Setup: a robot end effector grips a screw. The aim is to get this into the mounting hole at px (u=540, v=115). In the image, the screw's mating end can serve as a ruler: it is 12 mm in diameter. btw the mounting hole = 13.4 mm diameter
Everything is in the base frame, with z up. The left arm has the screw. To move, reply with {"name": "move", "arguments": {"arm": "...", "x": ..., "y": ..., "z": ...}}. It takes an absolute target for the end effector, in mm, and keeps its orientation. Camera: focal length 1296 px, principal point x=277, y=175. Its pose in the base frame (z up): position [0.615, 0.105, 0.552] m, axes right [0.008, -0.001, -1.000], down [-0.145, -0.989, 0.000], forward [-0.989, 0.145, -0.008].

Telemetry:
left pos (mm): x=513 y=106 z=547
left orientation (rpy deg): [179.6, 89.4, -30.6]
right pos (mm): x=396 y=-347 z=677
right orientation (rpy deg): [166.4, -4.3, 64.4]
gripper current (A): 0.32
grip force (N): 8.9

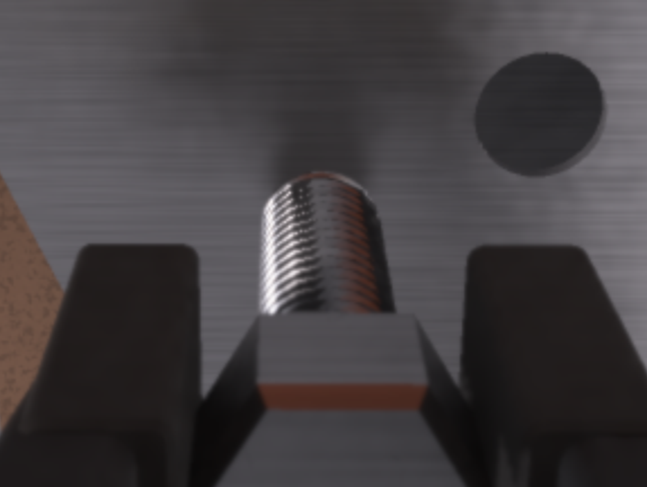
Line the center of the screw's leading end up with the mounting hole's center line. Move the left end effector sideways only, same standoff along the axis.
{"name": "move", "arguments": {"arm": "left", "x": 518, "y": 114, "z": 525}}
